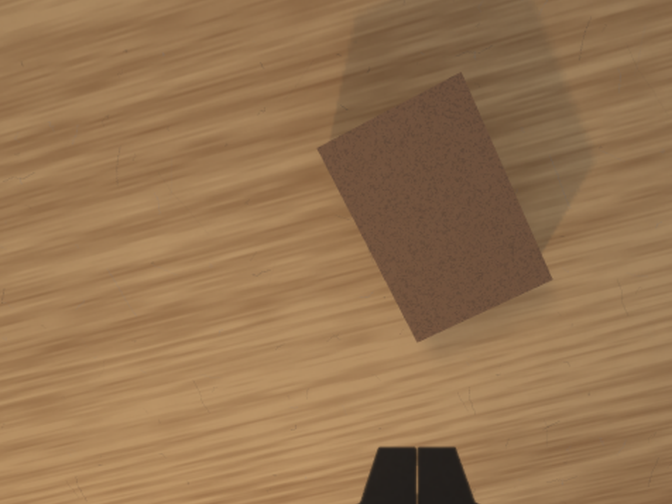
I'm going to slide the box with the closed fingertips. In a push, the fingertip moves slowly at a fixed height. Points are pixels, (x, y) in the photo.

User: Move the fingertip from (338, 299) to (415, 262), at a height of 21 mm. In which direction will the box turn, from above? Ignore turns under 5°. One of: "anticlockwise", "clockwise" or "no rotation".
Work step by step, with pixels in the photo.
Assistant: In the photo, it goes mostly right.
The center of mass is at (436, 210).
The push's line passes below the center of mass.
Pushing right, below the center of mass, turns it counterclockwise.
Answer: anticlockwise
